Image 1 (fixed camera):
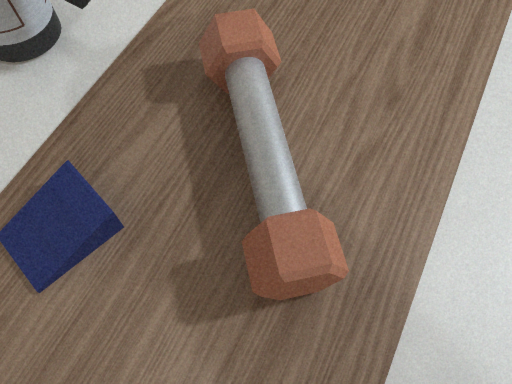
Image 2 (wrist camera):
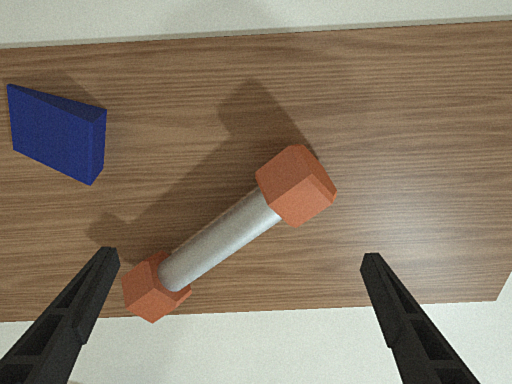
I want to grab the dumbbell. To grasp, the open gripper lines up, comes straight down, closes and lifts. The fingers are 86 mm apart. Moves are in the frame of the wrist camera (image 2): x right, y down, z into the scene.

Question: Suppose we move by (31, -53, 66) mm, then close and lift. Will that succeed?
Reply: No

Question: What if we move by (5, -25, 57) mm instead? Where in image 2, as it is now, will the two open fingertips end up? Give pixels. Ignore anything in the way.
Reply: (173, 187) and (337, 192)

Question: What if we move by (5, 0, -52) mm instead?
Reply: (35, 307) and (468, 314)

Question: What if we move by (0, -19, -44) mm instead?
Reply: (36, 209) and (422, 219)

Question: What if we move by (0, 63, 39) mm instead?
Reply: (153, 375) and (335, 377)

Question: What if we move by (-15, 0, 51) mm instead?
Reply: (130, 236) and (301, 240)

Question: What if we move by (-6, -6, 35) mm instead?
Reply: (136, 227) and (324, 232)

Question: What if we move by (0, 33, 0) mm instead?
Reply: (119, 349) and (361, 352)

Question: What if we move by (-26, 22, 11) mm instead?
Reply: (63, 307) and (287, 310)
